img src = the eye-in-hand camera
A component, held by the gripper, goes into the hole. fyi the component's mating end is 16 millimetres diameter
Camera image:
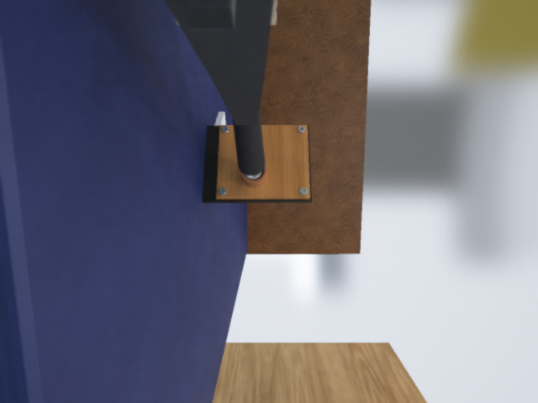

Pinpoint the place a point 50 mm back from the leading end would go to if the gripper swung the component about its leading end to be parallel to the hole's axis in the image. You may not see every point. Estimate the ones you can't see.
(248, 141)

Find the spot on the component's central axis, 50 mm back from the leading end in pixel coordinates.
(248, 135)

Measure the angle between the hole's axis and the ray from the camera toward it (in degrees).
23 degrees

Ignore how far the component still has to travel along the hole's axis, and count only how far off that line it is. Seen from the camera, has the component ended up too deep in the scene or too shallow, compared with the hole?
Too shallow

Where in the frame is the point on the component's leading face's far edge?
(251, 162)

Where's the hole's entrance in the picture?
(253, 169)

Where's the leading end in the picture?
(252, 170)

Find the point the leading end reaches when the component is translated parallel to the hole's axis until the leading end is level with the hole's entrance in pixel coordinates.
(252, 172)

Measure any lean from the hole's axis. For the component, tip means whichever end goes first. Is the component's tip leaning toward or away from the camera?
It's leaning toward the camera.

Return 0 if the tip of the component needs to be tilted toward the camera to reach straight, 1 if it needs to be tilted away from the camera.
1

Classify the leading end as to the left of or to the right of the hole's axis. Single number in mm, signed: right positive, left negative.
-1

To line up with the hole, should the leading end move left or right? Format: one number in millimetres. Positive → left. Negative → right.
-1

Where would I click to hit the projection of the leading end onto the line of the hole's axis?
(253, 167)
